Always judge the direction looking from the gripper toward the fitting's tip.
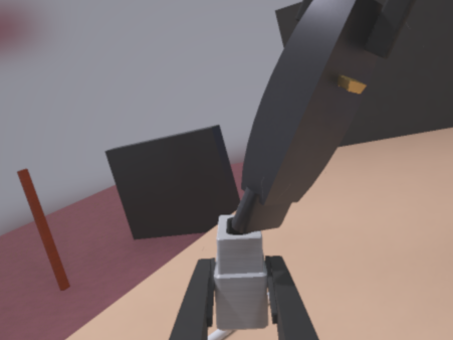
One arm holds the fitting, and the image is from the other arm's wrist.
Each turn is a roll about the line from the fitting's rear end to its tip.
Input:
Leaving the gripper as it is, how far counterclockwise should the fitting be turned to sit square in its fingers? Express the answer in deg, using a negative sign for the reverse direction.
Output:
+19

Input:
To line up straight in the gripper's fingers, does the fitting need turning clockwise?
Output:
No
